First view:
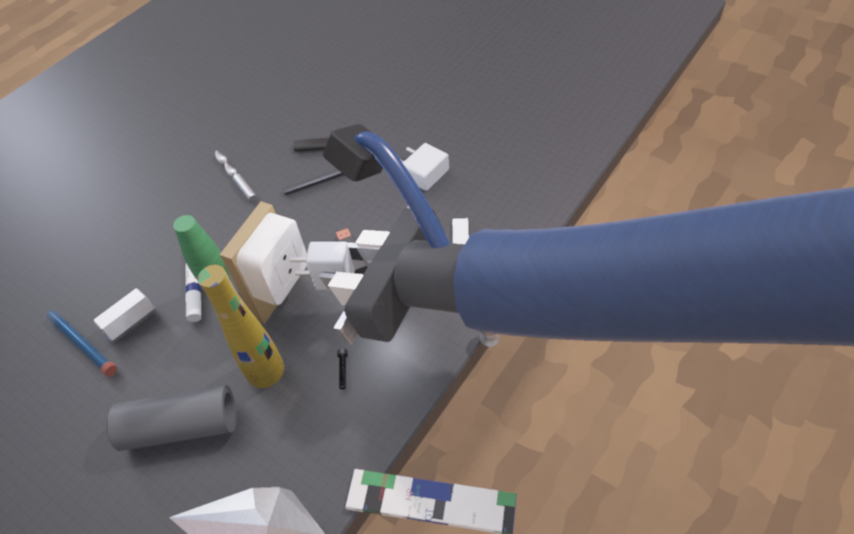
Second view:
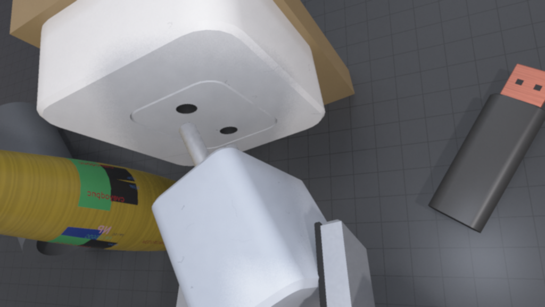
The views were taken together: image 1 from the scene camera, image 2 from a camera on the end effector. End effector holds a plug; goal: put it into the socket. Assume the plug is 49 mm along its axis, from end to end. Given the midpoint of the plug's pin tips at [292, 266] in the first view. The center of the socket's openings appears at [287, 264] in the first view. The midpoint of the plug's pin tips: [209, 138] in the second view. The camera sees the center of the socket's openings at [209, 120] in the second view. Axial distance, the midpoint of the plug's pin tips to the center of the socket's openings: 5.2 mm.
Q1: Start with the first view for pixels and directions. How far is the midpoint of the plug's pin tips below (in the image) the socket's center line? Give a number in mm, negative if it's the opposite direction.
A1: 0.2
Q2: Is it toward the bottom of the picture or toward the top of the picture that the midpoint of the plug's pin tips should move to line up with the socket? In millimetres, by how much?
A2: up, 0.2 mm
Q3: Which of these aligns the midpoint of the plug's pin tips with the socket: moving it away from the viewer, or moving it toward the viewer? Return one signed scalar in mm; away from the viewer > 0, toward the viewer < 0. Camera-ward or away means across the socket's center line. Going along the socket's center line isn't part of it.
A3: 0.4
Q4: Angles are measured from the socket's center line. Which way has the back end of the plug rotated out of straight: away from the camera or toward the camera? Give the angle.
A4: Away from the camera, 10°
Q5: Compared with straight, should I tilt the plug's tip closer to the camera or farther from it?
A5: Farther from the camera.
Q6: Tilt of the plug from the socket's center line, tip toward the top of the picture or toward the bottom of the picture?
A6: down
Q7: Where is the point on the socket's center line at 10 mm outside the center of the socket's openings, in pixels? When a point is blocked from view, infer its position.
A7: [297, 267]
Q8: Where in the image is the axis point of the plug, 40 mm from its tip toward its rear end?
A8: [339, 266]
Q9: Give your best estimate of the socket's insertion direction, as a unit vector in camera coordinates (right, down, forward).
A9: [-0.91, -0.29, 0.30]
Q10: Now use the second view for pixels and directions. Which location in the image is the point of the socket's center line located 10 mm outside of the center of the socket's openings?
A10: [213, 154]
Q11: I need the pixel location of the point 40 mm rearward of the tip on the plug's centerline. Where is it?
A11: [277, 273]
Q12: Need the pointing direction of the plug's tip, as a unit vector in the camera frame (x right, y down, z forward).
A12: [-0.45, -0.76, 0.47]
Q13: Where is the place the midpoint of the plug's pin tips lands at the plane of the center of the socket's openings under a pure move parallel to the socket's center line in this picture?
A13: [207, 120]
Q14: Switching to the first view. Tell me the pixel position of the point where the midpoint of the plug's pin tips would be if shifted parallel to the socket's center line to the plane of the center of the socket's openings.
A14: [287, 264]
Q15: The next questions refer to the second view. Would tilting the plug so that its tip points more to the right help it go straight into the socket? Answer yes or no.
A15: yes
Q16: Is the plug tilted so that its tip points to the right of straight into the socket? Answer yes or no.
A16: no
